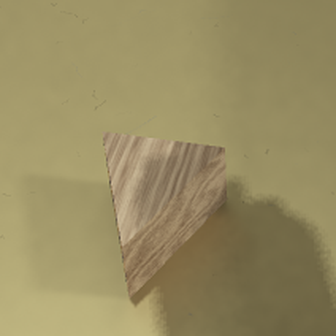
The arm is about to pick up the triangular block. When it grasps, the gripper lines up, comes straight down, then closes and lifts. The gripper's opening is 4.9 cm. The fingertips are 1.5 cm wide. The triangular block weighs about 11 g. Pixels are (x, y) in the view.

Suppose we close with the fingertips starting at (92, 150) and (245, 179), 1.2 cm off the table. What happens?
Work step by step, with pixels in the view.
Way in: clear.
The fingers overlap it by 1.0 cm from their tips.
Width at the pads: 3.7 cm
Once gripped, the pads press on it head-on.
Weight: about 11 g
Center of mass: (153, 199), 1.3 cm horizontally from the middle of where it's gripped
The pads can hold that.
Answer: It's held firmly, and lifts cleanly.
